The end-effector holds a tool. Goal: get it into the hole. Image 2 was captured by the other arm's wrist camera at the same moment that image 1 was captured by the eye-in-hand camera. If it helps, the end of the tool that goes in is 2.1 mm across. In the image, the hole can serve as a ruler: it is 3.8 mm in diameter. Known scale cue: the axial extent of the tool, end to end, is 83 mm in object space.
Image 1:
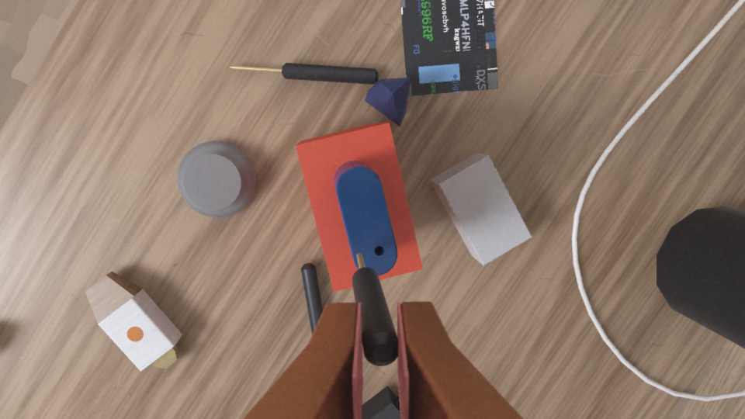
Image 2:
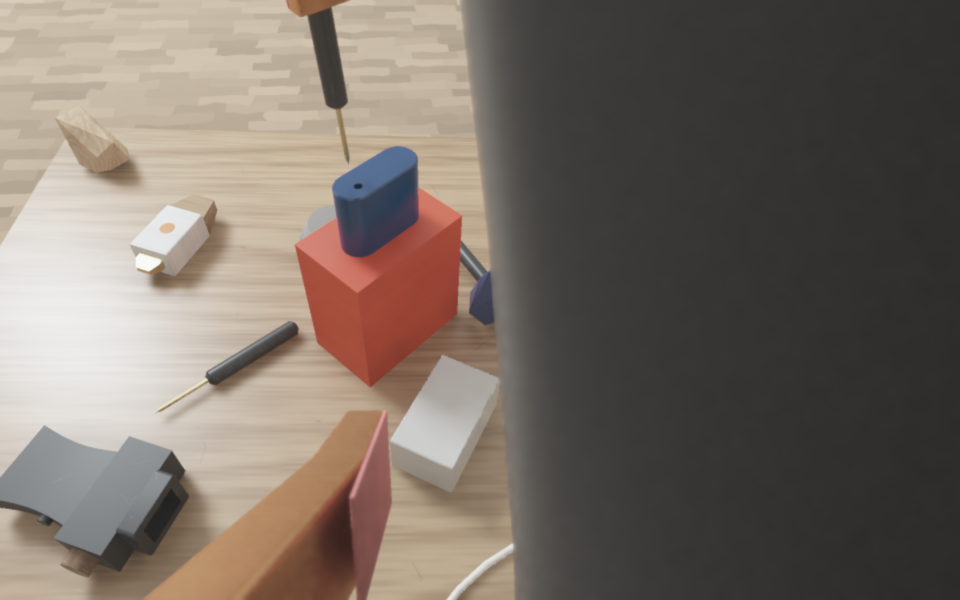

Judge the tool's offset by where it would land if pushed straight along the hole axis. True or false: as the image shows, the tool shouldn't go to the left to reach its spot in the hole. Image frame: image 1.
True
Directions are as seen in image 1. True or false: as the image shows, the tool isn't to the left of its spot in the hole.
False
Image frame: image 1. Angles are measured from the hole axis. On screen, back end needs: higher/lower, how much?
Higher, 3°
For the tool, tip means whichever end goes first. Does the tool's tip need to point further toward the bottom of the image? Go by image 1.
Yes
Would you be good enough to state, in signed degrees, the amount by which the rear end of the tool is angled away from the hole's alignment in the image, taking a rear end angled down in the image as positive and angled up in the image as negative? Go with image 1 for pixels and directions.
+3°
